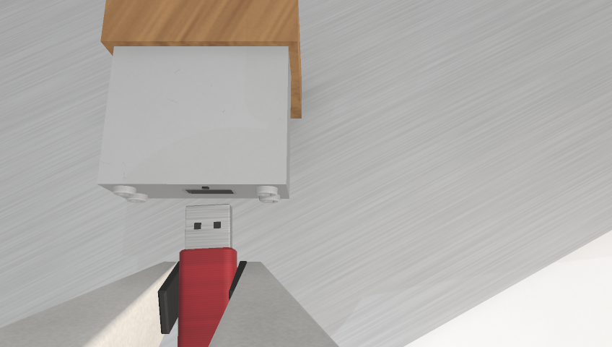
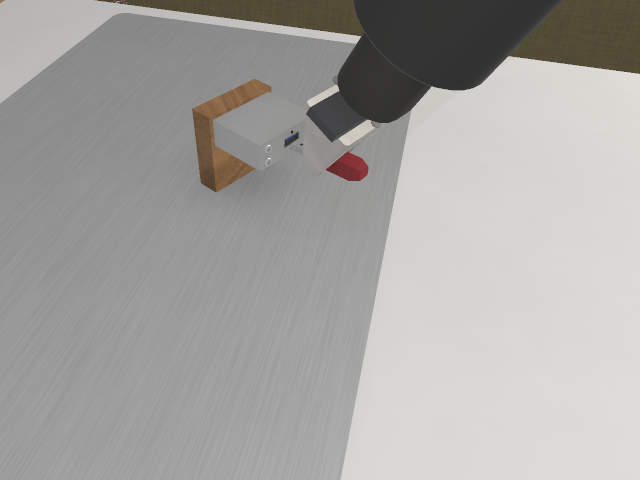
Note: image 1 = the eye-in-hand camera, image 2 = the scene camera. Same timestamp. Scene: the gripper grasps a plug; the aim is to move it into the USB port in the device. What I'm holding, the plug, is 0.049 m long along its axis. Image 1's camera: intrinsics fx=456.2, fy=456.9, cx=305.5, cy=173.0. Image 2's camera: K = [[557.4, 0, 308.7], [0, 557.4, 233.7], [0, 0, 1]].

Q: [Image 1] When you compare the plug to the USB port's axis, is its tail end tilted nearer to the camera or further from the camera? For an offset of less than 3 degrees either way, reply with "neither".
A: neither

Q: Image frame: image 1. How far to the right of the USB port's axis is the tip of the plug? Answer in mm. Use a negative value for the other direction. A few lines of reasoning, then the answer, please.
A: Tip at (209,206), USB port at (209,191)
Gap along the axis ≈ 4.1 mm
Pushed straight in, it lands at (210,191)
Its miss has a component of 0.3 px to the right
Scale that way ≈ 3.67 px/mm
Offset = 0.3 / 3.67 = 0.1 mm
Answer: 0.1

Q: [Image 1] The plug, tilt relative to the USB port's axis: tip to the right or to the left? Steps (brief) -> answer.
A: Tip at (209,206)
30 mm back along its center line: (208,320)
If it were straight, that would be at (202,320)
The difference has a component of 6.2 px to the right
At about 3.95 px/mm, that's 6.2 / 3.95 = 1.6 mm
Its tail end leans asin(1.6 / 30) = 3° that way, so its tip points to the left
Answer: Left
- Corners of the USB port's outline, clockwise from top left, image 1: (184,189), (231,189), (234,193), (189,193)
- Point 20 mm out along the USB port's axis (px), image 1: (205,265)
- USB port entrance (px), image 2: (291,139)
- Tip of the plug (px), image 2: (296,142)
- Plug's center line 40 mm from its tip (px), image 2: (350,167)
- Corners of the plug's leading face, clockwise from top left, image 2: (290,143), (302,135), (302,141), (290,149)
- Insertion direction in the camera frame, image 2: [-0.76, -0.46, 0.46]
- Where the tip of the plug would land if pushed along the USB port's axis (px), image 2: (291,139)

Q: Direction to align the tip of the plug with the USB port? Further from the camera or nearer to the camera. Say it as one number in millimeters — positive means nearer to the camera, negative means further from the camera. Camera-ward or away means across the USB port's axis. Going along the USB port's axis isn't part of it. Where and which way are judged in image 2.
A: 0.2
